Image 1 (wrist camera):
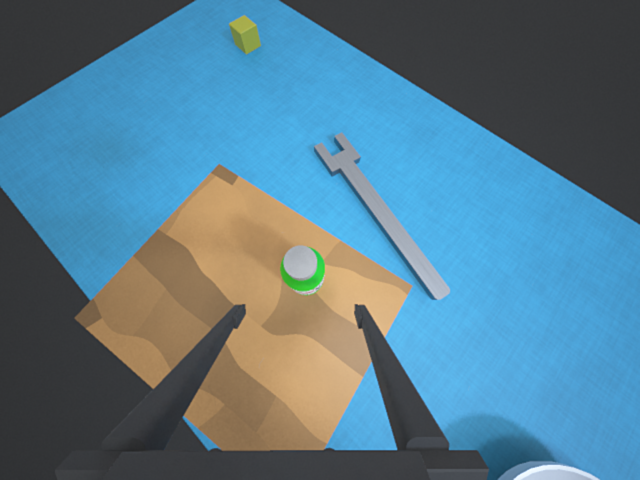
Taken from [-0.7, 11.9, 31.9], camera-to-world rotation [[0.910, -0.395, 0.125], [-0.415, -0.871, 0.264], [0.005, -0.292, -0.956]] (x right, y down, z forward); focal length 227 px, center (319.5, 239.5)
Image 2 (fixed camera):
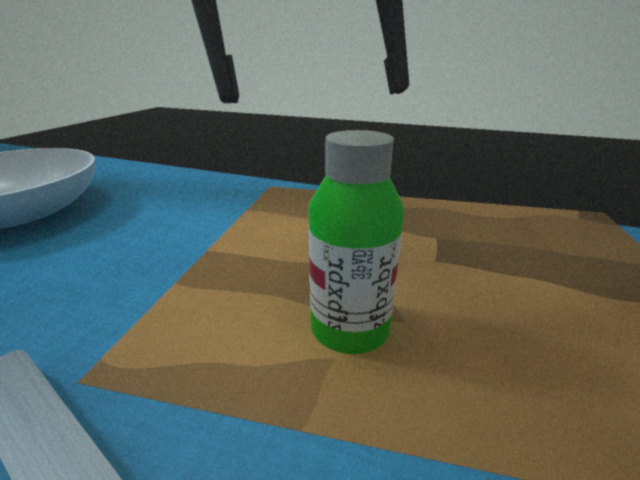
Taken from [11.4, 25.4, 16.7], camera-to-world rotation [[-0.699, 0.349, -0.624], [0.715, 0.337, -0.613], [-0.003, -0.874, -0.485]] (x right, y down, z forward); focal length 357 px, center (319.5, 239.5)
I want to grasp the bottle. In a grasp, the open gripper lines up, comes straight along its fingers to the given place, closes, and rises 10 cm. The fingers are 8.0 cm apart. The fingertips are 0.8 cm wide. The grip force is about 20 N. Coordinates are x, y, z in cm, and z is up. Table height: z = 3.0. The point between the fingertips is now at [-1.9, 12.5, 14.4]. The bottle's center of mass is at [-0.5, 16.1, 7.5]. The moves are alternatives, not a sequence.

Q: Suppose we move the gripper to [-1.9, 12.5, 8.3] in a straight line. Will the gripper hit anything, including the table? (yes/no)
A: no

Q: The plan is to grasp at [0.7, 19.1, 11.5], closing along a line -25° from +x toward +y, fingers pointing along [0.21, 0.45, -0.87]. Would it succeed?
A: No.

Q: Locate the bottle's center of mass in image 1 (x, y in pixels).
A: [304, 272]

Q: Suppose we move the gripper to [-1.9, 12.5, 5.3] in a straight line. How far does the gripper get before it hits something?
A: All the way

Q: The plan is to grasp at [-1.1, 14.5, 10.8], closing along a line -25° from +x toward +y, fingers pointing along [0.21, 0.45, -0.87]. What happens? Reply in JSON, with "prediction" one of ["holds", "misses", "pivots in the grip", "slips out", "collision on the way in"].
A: {"prediction": "slips out"}

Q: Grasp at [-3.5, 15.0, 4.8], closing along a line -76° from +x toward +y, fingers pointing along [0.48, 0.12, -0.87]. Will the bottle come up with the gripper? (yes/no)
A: no

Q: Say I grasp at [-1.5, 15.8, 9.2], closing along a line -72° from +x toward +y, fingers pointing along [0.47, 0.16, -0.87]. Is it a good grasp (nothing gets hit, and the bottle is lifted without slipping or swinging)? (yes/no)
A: yes
